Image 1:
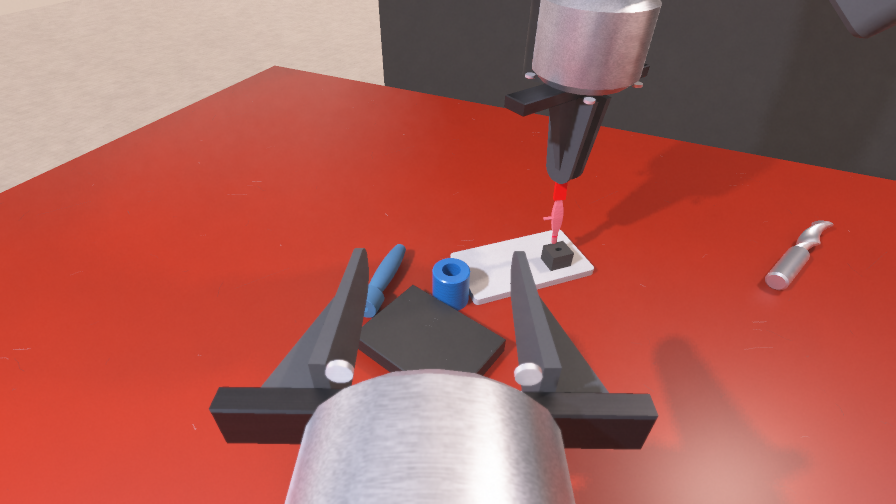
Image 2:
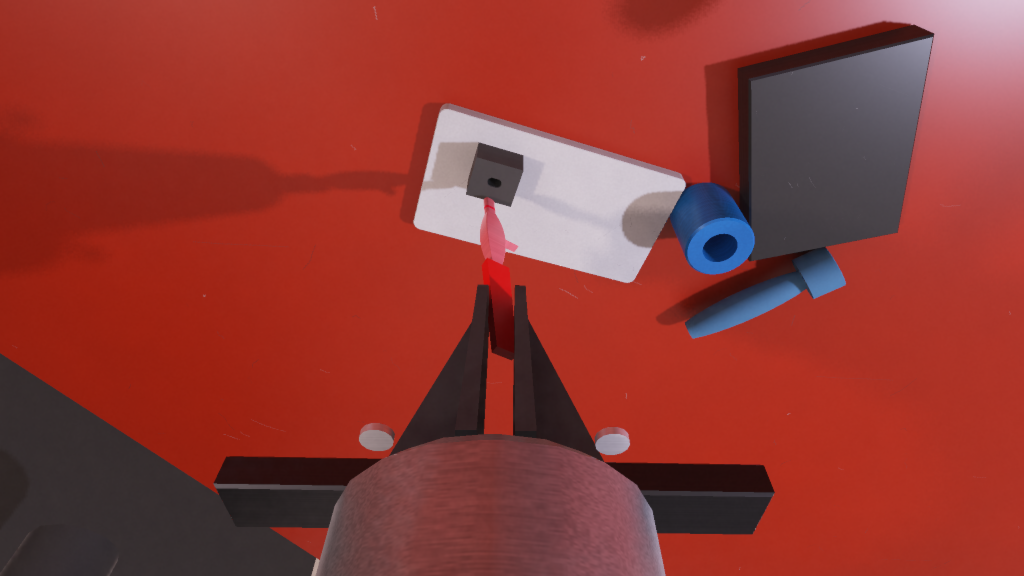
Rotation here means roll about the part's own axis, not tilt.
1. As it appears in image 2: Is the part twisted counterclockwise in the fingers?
No
